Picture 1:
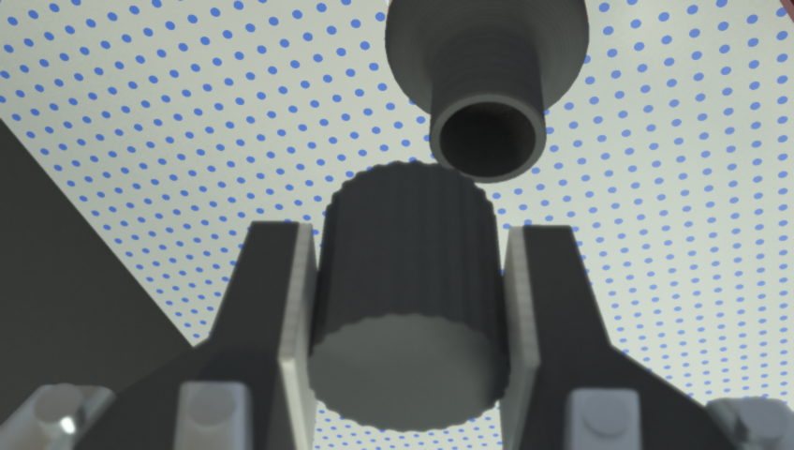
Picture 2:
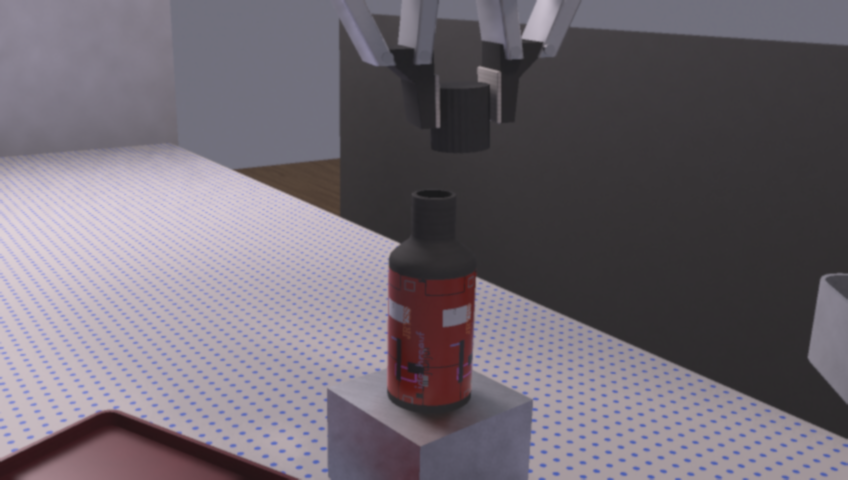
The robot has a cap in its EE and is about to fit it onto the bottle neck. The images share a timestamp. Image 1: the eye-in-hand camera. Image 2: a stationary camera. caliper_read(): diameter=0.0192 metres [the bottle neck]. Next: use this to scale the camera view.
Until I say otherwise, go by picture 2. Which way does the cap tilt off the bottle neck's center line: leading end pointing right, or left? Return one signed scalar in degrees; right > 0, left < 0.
3
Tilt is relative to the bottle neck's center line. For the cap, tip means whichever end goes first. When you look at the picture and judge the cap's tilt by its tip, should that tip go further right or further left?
The tip should go further left.
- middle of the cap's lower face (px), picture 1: (410, 226)
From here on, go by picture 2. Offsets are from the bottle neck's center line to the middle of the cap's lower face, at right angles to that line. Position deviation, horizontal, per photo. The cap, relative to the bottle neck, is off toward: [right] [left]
Right
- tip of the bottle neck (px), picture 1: (487, 141)
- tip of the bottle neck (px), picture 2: (434, 193)
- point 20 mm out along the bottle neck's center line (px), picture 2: (435, 147)
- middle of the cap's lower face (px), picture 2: (460, 147)
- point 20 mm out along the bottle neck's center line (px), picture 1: (488, 227)
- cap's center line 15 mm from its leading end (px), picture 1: (409, 305)
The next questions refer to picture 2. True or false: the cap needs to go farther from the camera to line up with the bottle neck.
False
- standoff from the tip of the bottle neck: 19.6 mm
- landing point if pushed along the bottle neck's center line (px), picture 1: (417, 142)
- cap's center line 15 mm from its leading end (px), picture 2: (459, 112)
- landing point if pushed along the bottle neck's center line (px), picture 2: (458, 192)
